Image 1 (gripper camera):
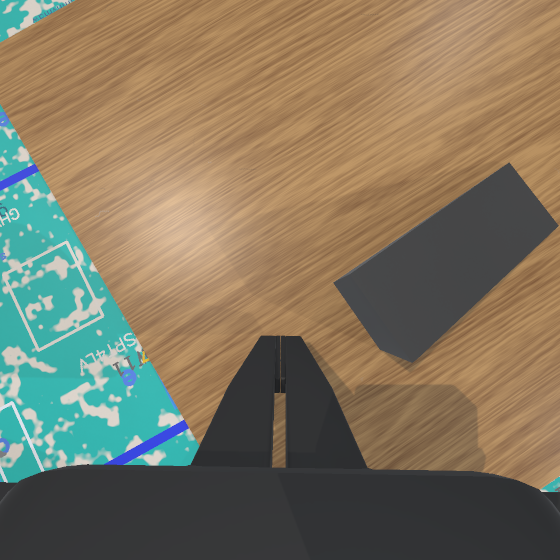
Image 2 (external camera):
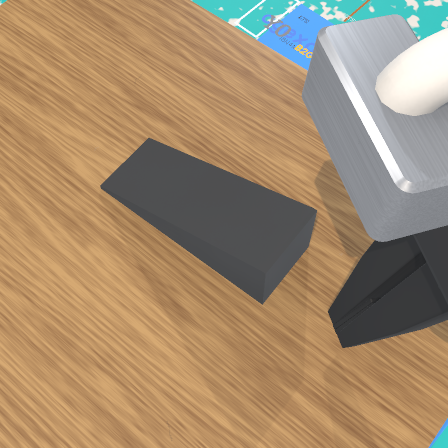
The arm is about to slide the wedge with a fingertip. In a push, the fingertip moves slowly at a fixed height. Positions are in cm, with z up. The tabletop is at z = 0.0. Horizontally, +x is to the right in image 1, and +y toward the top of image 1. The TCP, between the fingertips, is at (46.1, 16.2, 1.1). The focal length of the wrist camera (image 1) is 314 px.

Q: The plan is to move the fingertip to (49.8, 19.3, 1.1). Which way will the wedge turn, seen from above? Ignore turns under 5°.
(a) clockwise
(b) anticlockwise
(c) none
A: a

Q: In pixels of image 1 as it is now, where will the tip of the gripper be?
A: (360, 272)

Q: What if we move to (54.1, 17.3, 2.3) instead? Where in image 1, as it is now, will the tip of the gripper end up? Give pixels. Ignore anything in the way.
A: (472, 318)
